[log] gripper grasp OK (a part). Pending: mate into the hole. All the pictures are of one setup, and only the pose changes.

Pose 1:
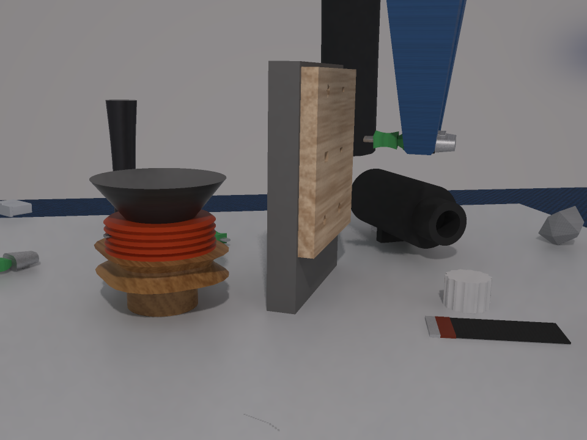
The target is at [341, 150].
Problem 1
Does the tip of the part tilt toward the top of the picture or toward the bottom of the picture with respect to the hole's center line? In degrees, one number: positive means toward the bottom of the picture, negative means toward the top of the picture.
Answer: 0.0
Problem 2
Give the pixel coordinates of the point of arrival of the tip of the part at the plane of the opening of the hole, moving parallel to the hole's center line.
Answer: [340, 137]
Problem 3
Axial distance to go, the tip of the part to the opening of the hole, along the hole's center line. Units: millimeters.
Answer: 11.1 mm

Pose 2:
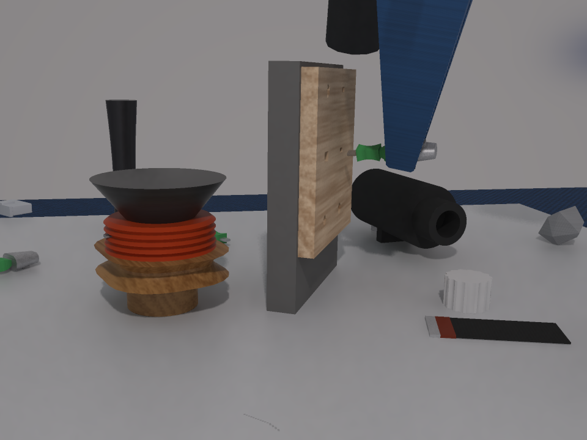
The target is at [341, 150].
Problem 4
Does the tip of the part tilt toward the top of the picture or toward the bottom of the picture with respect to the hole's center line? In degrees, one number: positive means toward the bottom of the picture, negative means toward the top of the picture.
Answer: +4.3
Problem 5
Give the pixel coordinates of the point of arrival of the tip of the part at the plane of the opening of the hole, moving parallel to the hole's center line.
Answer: [341, 152]
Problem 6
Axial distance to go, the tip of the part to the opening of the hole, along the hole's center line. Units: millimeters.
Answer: 2.9 mm

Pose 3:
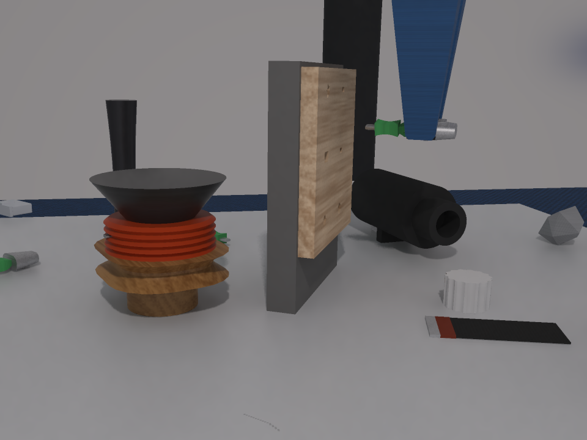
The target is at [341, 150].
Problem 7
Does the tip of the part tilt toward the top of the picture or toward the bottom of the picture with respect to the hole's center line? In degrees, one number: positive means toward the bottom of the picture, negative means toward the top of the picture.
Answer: -0.5
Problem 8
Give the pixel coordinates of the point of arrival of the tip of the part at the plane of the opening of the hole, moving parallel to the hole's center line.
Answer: [343, 125]
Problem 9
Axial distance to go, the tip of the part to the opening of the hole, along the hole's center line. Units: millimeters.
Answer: 10.8 mm

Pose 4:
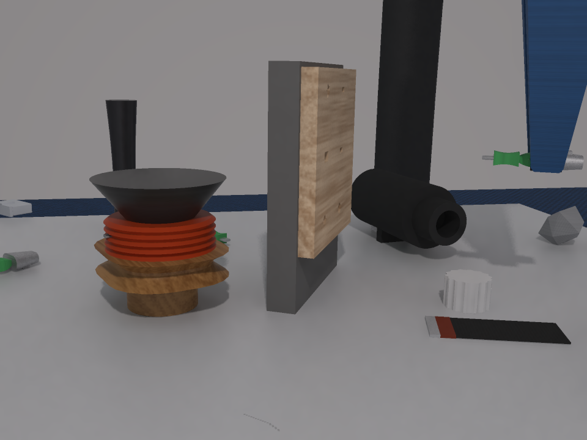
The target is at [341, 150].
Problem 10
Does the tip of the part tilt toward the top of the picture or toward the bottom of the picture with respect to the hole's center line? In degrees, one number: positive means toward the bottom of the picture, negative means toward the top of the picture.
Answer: 0.0
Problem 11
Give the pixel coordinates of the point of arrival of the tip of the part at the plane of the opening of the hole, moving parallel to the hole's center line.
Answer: [341, 150]
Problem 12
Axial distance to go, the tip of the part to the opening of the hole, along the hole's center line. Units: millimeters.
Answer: 63.0 mm

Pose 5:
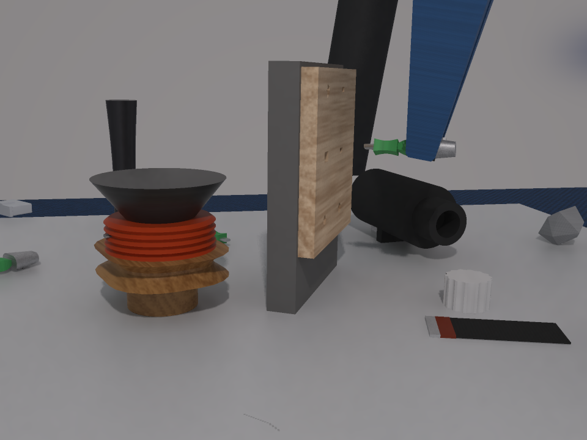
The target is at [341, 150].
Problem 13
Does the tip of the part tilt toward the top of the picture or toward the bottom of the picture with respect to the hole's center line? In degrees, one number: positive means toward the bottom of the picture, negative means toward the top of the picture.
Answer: +1.1
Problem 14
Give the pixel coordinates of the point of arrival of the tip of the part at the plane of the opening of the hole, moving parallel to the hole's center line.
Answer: [340, 145]
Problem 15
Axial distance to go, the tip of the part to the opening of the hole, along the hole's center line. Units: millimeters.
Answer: 11.3 mm

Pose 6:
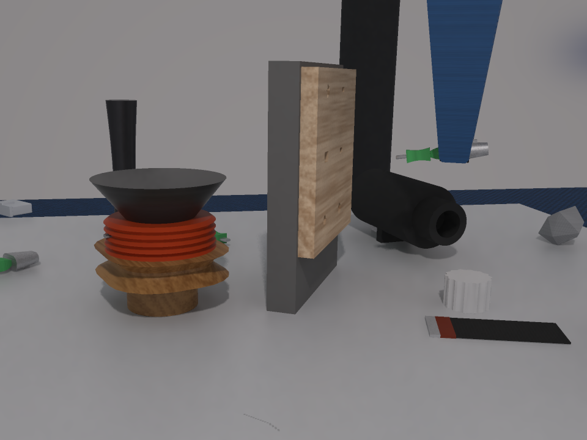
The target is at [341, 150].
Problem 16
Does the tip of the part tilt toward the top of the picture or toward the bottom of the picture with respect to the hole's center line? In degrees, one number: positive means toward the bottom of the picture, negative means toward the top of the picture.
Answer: +8.5
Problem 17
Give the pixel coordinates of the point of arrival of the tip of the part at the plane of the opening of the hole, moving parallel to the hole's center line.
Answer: [342, 154]
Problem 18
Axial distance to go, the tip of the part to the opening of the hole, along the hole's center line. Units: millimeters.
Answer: 25.2 mm

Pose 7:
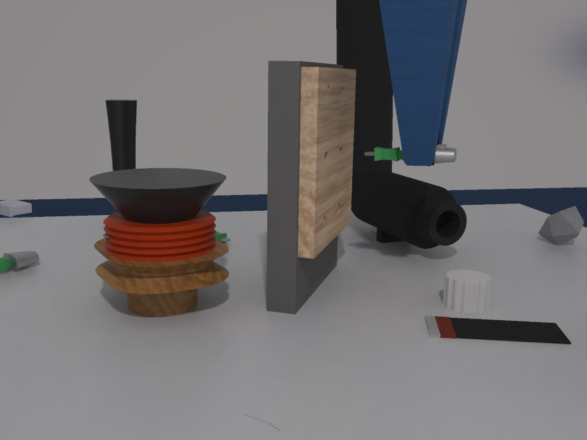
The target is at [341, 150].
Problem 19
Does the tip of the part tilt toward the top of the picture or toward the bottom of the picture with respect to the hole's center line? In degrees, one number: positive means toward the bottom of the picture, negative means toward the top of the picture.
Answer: +2.0
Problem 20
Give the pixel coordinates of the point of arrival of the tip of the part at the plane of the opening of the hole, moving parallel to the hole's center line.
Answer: [341, 152]
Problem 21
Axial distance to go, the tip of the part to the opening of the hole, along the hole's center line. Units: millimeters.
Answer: 11.4 mm

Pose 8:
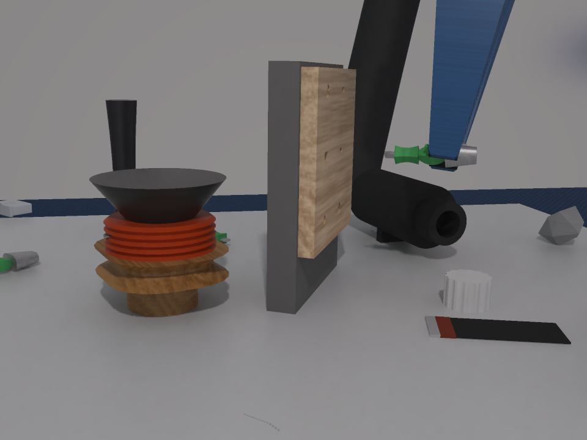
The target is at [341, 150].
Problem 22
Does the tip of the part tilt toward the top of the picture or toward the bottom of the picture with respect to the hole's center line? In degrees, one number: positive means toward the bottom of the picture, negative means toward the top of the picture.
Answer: +2.4
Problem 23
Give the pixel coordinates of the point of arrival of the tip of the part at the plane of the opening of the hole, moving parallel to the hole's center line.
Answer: [340, 152]
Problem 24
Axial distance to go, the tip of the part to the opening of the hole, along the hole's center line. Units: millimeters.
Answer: 20.4 mm
